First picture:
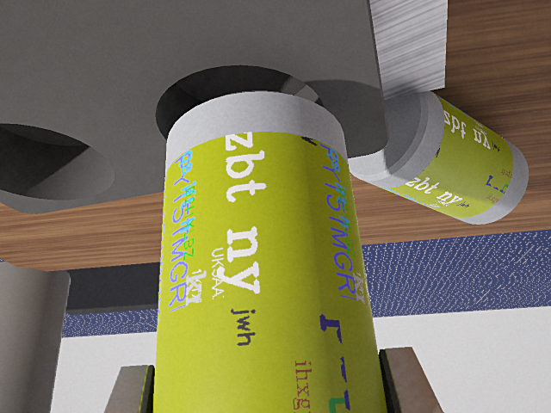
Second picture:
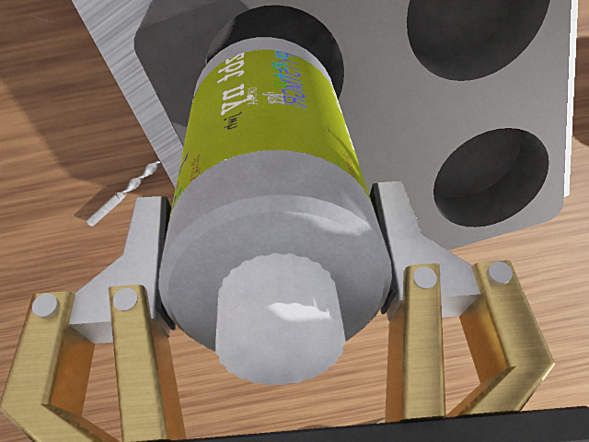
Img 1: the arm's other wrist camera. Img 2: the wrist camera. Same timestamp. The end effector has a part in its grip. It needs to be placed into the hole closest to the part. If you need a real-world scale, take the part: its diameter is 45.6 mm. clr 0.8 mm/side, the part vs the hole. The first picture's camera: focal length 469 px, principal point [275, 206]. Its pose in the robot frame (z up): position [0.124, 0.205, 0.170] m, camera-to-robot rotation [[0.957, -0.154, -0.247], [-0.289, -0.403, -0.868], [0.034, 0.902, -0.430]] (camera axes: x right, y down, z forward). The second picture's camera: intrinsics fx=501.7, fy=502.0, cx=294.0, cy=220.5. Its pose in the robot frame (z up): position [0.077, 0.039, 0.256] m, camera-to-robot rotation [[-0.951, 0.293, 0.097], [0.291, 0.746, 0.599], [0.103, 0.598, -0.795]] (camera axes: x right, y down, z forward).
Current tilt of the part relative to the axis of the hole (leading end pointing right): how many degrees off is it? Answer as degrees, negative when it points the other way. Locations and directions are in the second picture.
2
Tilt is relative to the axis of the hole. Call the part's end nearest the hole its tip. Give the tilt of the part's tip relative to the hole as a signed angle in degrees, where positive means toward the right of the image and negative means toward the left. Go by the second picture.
+2°
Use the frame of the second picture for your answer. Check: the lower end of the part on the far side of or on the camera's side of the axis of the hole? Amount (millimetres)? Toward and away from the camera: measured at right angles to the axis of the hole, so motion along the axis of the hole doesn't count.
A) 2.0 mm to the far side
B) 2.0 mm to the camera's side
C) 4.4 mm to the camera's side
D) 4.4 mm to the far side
D
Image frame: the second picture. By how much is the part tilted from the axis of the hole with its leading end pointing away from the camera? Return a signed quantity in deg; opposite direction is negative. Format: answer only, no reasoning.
-1
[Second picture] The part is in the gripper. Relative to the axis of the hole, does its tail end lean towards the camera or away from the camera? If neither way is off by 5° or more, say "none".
none
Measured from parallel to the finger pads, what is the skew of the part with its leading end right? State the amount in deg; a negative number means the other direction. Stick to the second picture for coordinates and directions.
0
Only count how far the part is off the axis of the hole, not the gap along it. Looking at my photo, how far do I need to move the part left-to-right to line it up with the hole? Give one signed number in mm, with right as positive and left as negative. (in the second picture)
+4.6 mm
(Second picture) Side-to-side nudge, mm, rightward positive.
4.6 mm
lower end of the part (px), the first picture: [256, 143]
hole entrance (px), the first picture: [241, 124]
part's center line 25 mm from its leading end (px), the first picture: [260, 230]
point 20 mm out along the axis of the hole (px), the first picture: [242, 187]
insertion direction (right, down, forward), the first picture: [-0.03, -0.90, 0.43]
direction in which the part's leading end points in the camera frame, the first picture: [-0.06, -0.89, 0.45]
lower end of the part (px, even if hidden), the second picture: [265, 105]
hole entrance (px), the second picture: [274, 79]
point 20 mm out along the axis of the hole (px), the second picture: [279, 103]
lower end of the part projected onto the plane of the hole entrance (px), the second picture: [263, 93]
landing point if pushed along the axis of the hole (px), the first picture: [255, 113]
